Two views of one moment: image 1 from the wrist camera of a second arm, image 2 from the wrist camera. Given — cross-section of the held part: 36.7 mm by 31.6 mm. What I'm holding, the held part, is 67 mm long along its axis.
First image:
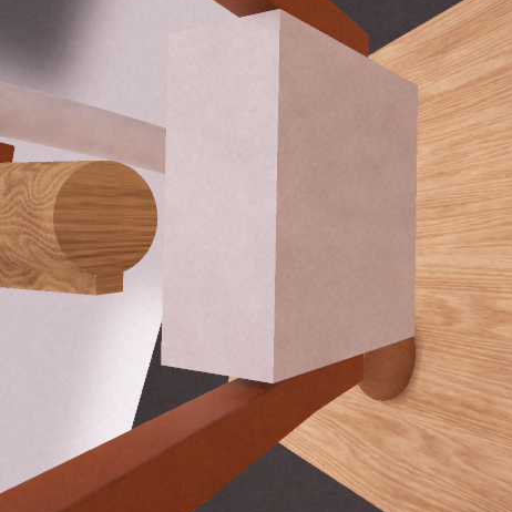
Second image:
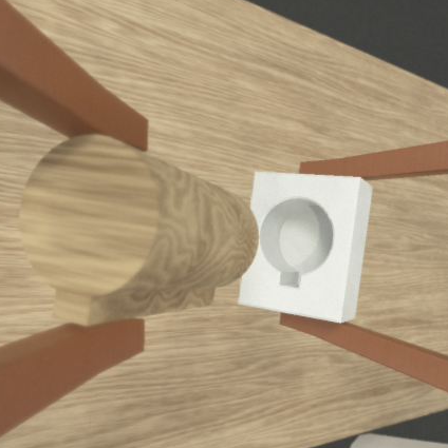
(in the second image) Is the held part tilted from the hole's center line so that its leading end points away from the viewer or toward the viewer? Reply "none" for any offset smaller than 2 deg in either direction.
Away
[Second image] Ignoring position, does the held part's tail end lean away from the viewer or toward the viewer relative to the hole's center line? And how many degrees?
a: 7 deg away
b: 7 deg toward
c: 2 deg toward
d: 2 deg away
b
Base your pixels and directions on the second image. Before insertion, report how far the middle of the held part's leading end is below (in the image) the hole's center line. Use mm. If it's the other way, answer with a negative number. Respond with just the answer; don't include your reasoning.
5
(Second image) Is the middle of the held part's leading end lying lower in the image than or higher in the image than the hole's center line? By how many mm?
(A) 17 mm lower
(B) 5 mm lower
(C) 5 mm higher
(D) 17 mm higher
B
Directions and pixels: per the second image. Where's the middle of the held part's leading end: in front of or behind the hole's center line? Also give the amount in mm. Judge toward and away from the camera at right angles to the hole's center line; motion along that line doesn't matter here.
Behind, 6 mm
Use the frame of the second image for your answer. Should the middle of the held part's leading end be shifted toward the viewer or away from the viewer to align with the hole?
Toward
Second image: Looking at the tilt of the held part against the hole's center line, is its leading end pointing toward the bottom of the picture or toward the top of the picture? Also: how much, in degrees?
Down, 1 deg
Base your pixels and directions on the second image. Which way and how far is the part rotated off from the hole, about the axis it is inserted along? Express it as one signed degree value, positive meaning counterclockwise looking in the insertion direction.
-2°
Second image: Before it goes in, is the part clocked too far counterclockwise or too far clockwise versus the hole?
clockwise
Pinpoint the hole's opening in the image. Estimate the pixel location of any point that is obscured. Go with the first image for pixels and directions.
(259, 192)
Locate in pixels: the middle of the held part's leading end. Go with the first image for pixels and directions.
(110, 218)
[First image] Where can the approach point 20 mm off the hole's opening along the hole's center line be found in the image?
(194, 194)
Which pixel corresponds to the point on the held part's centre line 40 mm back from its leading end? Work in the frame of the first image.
(10, 215)
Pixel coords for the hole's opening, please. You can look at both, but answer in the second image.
(294, 236)
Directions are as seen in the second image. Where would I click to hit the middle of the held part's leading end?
(211, 238)
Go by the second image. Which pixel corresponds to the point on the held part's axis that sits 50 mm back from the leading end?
(130, 223)
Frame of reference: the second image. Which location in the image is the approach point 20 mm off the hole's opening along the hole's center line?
(277, 233)
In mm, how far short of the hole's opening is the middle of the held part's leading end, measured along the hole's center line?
60 mm
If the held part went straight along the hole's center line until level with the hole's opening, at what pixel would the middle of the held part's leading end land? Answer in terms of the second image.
(278, 246)
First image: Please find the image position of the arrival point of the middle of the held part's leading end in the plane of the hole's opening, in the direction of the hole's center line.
(279, 216)
